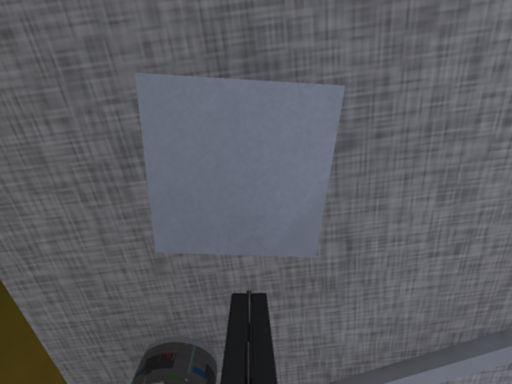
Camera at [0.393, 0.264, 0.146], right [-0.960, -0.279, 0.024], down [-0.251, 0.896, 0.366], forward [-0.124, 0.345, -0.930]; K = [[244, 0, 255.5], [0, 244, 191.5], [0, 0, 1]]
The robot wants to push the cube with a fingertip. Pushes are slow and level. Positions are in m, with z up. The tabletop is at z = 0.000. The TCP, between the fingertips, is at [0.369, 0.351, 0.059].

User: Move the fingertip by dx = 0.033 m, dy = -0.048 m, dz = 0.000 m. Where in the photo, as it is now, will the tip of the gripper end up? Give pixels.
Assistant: [201, 195]

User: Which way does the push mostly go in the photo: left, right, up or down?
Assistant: up

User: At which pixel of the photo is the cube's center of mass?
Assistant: [241, 157]

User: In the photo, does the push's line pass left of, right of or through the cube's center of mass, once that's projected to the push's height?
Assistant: Left of it

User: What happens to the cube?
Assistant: It slides, and turns clockwise by about 15° (seen from above).
